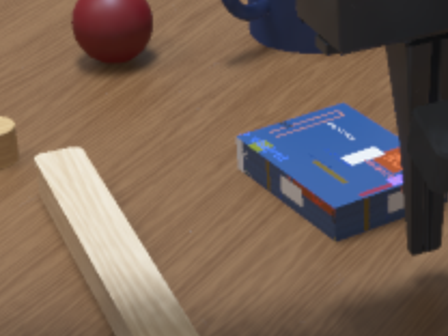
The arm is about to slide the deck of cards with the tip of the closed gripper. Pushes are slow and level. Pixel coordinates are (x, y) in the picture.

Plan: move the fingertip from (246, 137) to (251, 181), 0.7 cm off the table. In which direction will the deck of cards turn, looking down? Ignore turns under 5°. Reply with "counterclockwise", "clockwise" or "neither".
counterclockwise
